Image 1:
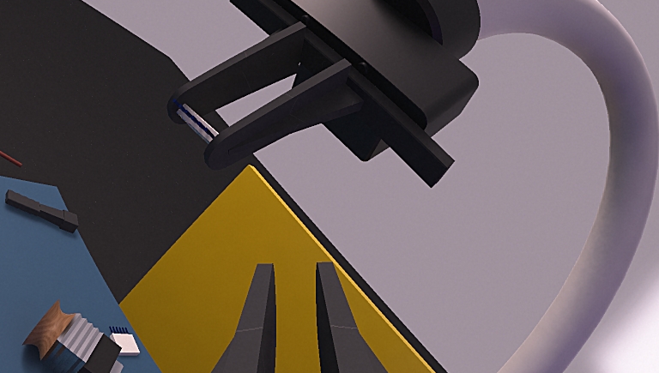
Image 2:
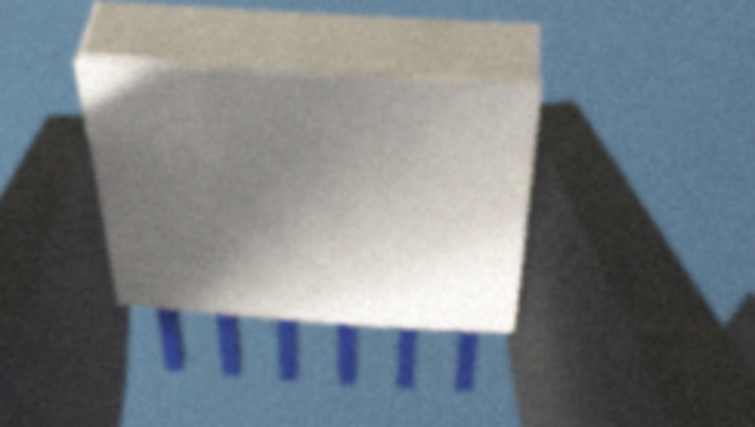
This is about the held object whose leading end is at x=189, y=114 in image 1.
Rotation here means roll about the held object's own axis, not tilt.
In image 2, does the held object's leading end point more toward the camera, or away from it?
away

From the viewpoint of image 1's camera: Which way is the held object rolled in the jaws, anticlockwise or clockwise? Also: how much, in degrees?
7° anticlockwise

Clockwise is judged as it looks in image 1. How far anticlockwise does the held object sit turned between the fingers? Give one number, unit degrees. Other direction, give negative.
7

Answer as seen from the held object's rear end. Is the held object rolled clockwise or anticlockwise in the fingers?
clockwise

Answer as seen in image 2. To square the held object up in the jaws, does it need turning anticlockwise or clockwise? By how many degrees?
7° anticlockwise
